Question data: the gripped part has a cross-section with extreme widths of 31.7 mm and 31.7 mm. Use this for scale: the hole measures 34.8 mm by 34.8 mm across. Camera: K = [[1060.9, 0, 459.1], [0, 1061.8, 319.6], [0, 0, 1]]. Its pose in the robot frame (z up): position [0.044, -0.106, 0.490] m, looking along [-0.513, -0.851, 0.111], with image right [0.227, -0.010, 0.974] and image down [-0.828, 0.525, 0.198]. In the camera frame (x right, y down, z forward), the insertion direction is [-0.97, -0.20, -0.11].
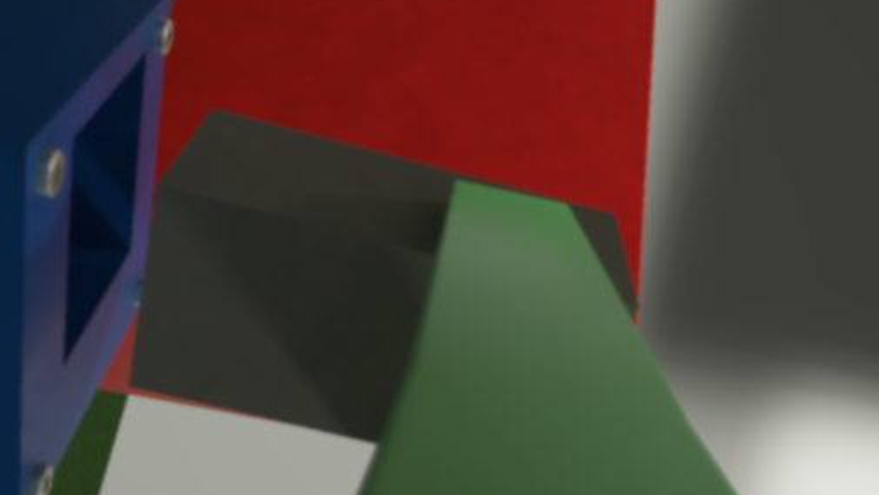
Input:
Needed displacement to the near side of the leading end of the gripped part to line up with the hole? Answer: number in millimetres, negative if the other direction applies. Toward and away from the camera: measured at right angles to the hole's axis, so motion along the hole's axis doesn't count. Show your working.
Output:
Leading end at (172, 241), hole at (106, 203)
Gap along the axis ≈ 9.8 mm
Pushed straight in, it lands at (105, 227)
Its miss has a component of 3.5 px to the far side
Scale that way ≈ 1.6 px/mm
Offset = 3.5 / 1.6 = 2.2 mm
Answer: 2.2
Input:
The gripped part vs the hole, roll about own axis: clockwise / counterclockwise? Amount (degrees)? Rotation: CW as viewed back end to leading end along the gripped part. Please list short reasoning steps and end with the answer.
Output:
Across its leading end, its midline runs from (158, 331) to (187, 142)
Matched to the hole, that would run from (159, 329) to (185, 144)
So it's rolled about 3° clockwise
Answer: Clockwise, 3°
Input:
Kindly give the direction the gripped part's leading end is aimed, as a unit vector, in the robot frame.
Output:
[0.03, -0.03, -1.00]
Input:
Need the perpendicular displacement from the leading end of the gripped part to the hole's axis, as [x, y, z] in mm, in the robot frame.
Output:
[4.2, 0.2, 0.0]
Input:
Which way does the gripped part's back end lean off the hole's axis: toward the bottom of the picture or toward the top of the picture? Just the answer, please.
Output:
Down
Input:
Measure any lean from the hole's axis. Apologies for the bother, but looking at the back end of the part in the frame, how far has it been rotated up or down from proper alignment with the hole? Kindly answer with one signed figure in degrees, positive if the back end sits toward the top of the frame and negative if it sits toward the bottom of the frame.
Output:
-2°
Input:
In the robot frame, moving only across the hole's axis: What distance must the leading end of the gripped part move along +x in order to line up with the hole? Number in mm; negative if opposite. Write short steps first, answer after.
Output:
Move toward the bottom of the picture ≈ -3.5 mm, along [-0.87, 0.49, 0.00]
Move to the far side ≈ -2.2 mm, along [-0.49, -0.87, 0.00]
x: -3.5 × -0.87 + -2.2 × -0.49 = 4.1 mm
Answer: 4.1
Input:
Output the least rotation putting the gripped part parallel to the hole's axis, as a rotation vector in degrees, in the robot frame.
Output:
[2, 2, 0]
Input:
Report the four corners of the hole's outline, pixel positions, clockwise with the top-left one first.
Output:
(146, 50), (131, 250), (62, 368), (72, 138)
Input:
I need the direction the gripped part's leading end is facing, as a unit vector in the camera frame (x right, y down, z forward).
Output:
[-0.97, -0.24, -0.10]
